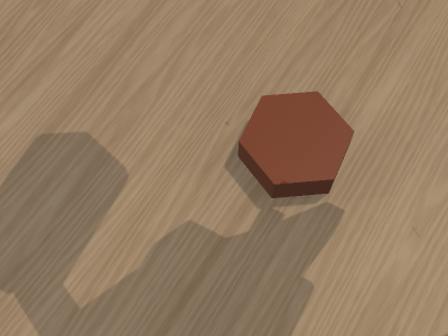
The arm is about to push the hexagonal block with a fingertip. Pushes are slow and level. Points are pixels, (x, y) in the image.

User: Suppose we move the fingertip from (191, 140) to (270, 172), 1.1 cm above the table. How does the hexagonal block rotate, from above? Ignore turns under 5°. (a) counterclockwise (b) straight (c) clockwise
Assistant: a
